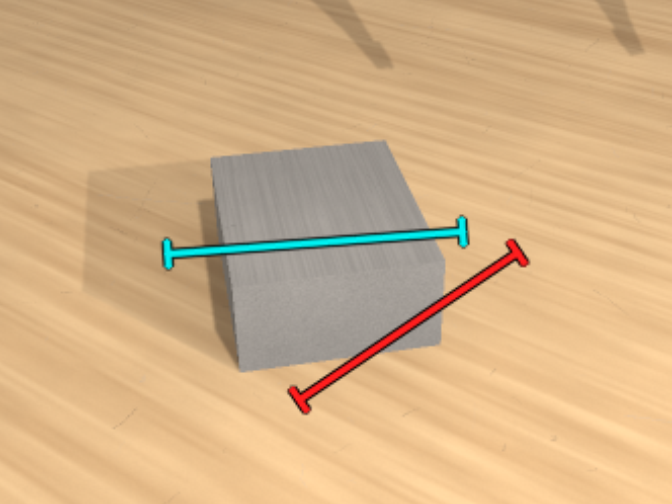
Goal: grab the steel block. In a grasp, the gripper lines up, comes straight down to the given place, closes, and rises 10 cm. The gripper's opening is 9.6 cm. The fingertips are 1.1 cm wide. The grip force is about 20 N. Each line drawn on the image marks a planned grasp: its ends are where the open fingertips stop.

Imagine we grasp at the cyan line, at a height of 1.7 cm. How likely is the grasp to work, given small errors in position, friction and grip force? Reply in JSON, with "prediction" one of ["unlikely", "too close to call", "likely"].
{"prediction": "likely"}
